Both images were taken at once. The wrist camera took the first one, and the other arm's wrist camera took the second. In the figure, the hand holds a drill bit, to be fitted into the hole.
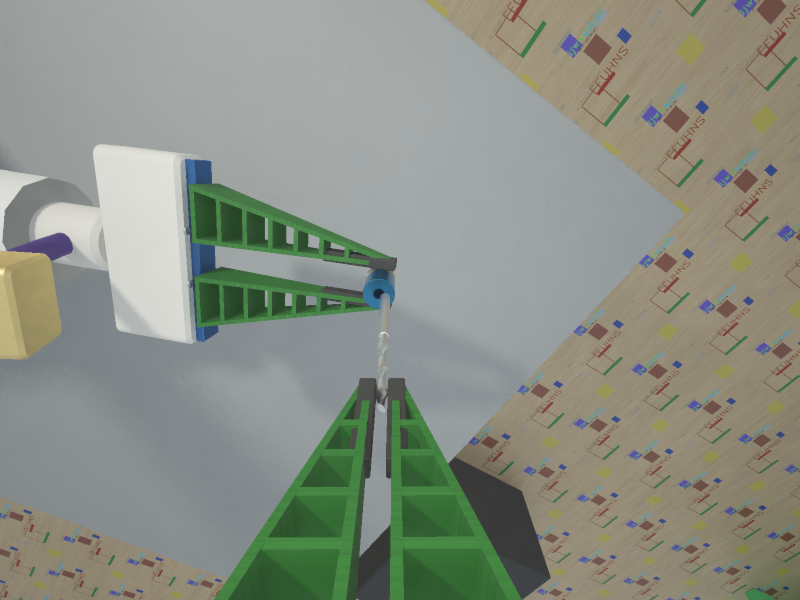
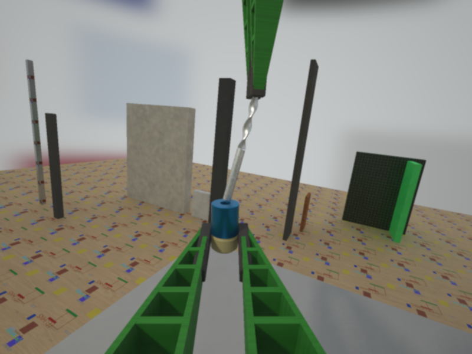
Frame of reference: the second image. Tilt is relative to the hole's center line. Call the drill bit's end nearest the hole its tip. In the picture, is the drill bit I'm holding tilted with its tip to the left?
Yes
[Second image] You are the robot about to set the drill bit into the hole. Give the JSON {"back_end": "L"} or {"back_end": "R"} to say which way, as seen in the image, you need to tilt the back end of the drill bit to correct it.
{"back_end": "L"}
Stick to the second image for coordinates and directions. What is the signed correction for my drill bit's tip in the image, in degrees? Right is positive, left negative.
14°
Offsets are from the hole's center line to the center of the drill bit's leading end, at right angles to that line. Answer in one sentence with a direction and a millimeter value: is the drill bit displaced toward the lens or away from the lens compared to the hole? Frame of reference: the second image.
It is displaced 3.7 mm away from the lens.
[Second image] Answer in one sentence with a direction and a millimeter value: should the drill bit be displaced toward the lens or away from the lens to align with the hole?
It should be displaced 3.7 mm toward the lens.
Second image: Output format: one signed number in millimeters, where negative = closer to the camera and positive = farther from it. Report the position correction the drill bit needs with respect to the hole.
-3.7
